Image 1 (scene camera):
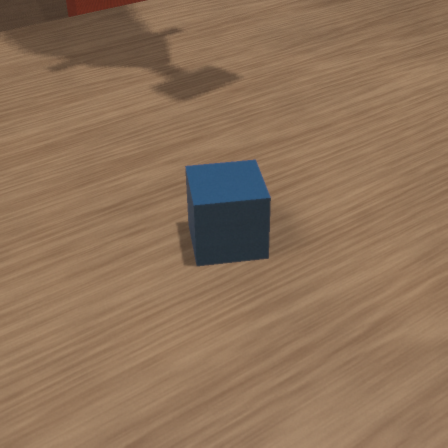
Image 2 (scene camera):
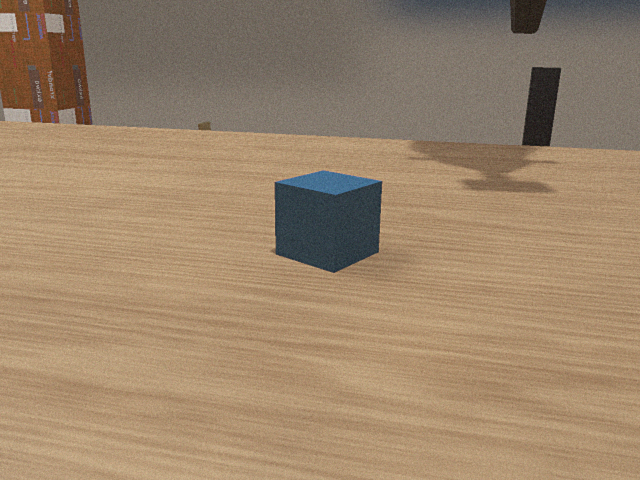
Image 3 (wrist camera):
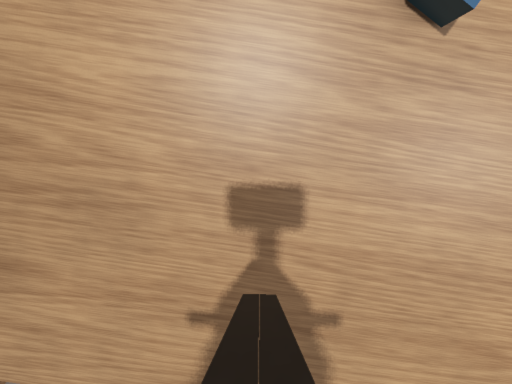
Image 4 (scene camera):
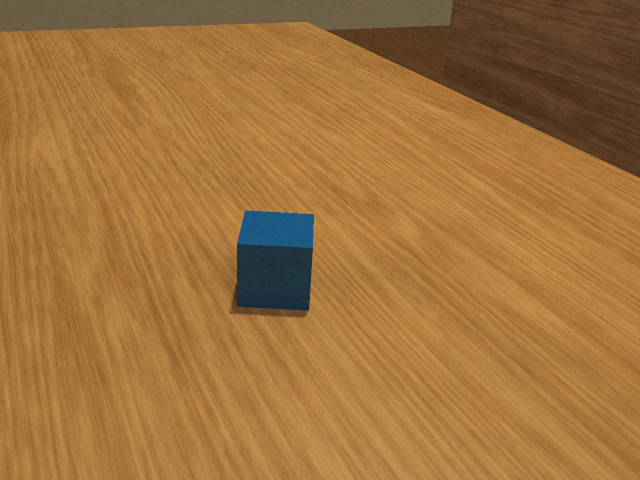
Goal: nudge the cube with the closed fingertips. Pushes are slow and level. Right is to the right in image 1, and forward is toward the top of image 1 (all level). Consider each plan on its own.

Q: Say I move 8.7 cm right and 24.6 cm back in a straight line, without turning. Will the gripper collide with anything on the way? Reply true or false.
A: false

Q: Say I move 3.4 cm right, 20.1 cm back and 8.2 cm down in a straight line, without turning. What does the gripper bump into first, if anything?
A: The cube

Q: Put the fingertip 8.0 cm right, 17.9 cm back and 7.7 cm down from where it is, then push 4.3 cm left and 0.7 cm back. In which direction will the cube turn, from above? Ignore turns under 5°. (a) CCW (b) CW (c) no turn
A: c

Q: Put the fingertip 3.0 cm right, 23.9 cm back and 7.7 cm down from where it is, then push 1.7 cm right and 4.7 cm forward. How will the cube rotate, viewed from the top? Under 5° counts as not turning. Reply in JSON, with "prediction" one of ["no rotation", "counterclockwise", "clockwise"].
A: {"prediction": "counterclockwise"}

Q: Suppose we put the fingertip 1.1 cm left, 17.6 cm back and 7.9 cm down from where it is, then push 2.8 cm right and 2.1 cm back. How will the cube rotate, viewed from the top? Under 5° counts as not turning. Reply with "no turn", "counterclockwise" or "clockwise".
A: counterclockwise

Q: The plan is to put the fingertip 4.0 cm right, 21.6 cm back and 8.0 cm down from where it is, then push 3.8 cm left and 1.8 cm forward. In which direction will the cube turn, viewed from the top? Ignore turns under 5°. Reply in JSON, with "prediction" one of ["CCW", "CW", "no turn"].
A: {"prediction": "CW"}

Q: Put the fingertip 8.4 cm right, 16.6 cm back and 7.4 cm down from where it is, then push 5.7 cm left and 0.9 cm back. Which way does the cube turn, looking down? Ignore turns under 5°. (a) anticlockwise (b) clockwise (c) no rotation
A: a

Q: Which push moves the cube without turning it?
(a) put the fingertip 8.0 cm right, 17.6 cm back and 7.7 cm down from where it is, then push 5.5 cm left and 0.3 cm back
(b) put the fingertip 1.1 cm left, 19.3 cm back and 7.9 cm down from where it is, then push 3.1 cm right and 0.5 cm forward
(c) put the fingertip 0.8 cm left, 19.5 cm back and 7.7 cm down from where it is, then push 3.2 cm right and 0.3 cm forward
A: (b)
